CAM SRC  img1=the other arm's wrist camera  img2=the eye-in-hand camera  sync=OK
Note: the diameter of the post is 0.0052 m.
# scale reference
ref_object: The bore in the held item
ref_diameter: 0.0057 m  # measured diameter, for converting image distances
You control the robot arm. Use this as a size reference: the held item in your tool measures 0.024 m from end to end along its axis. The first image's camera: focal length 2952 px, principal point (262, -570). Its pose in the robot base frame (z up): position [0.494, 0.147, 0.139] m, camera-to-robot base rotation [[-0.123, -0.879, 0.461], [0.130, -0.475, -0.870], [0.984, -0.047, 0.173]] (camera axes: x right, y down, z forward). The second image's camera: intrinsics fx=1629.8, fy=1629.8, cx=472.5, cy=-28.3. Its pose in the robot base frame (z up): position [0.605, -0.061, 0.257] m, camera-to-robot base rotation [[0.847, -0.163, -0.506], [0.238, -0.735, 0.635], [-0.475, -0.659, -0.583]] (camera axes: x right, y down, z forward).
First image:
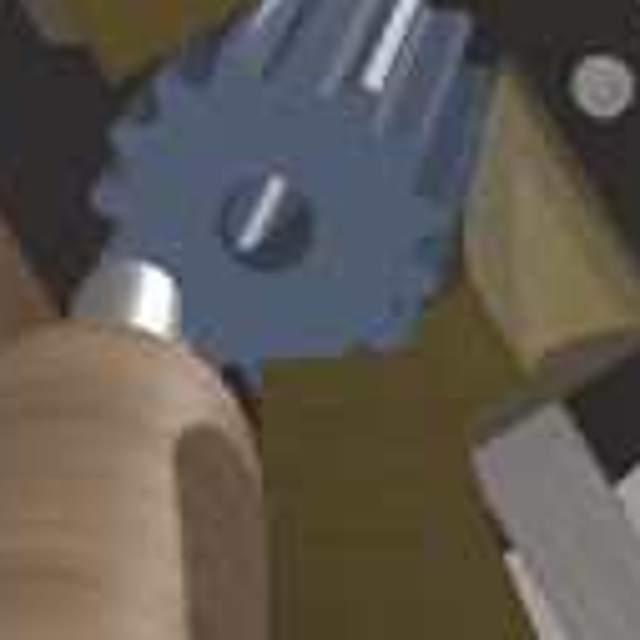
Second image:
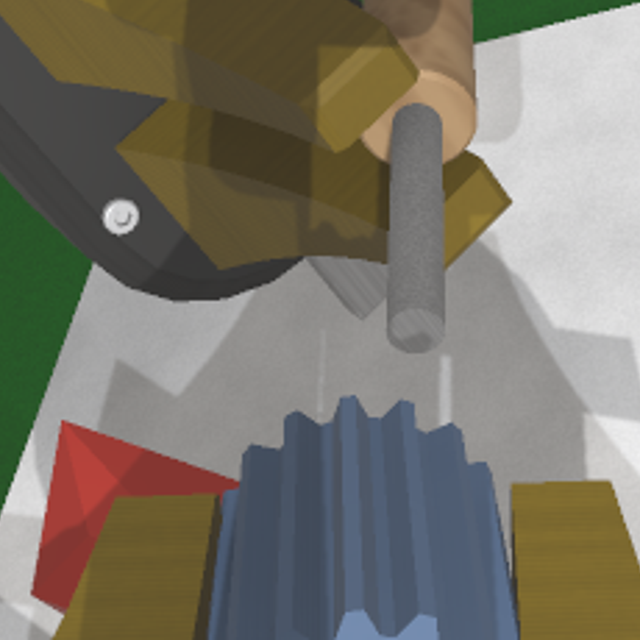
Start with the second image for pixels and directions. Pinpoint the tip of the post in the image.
(415, 331)

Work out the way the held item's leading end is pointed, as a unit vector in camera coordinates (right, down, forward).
[-0.09, -0.26, 0.96]

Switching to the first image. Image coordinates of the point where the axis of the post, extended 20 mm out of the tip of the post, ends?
(142, 239)

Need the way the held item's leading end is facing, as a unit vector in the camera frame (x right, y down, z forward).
[-0.18, 0.10, -0.98]

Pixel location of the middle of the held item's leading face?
(266, 224)

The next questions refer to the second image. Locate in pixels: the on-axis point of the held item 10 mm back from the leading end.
(363, 608)

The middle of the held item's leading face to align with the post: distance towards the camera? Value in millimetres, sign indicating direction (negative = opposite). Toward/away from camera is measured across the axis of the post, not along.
-5.4

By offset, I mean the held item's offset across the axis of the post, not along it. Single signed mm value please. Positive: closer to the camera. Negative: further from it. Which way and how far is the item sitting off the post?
5.4

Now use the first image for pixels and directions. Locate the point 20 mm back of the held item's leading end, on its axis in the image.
(322, 107)

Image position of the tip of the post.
(127, 316)

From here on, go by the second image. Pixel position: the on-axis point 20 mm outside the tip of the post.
(414, 510)

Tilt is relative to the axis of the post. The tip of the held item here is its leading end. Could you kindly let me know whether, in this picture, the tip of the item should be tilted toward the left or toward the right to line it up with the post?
The tip should be tilted toward the right.

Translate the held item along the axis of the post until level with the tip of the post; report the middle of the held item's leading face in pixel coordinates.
(370, 283)

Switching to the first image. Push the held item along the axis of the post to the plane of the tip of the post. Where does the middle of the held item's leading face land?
(269, 320)

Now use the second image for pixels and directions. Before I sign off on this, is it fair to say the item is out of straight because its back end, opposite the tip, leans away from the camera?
No

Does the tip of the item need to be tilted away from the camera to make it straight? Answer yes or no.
no

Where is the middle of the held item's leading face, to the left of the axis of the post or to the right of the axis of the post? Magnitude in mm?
Left, 4.0 mm

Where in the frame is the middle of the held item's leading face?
(360, 520)

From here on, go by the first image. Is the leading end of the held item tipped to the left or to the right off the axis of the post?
Left

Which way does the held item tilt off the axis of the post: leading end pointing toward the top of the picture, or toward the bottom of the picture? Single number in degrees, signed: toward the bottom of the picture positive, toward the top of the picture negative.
11

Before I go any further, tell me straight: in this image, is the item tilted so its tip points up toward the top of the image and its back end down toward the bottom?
No
